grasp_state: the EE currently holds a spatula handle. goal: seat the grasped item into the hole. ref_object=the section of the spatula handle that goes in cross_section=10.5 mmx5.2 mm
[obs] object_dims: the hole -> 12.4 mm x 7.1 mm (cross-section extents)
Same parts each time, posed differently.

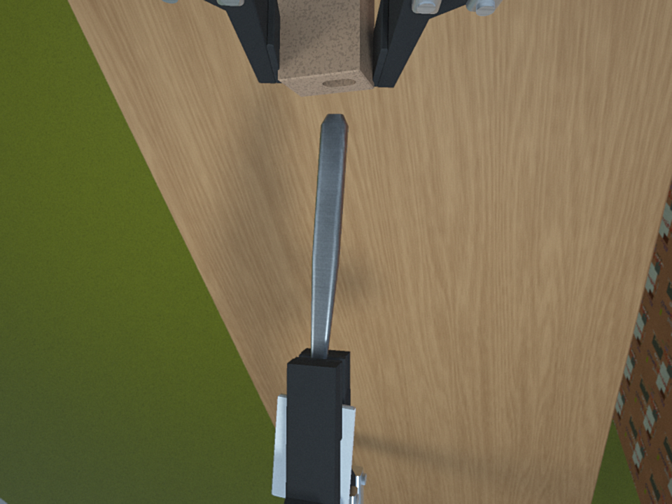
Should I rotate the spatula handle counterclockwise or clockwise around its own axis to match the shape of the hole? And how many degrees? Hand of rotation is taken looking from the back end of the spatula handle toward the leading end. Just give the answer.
3.3 degrees counterclockwise

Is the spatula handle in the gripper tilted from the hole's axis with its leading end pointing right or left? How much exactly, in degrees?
3.9 degrees right

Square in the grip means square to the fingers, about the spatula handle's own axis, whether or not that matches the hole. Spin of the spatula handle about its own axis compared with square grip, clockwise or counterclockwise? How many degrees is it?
0.0 degrees

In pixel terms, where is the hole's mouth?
(339, 83)

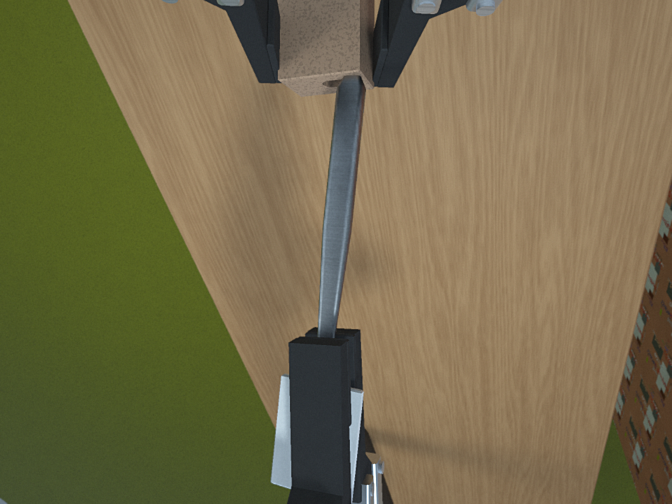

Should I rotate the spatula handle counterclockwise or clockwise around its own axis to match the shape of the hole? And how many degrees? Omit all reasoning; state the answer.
0.7 degrees clockwise

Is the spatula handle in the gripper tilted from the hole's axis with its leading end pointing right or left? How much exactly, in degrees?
5.7 degrees right

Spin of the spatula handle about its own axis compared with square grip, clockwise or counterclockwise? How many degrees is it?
0.2 degrees counterclockwise

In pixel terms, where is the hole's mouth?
(339, 83)

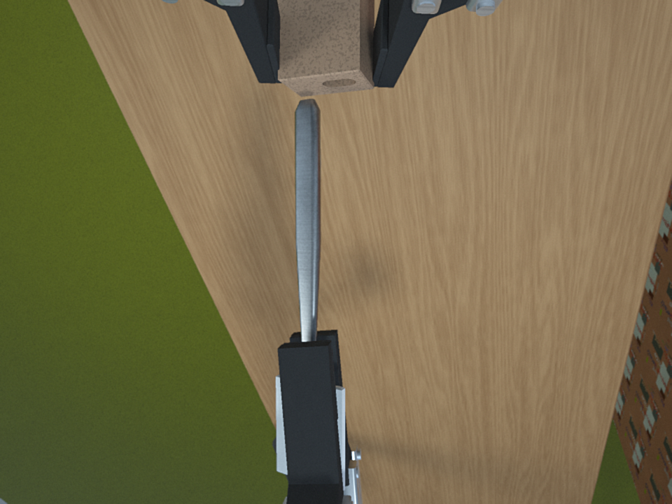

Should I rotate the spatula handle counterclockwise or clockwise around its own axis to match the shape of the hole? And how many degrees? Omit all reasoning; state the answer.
10.6 degrees clockwise

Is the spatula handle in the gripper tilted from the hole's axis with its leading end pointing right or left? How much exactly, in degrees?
0.1 degrees left

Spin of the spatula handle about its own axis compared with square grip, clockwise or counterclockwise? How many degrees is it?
22.1 degrees counterclockwise

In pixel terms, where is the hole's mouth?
(339, 83)
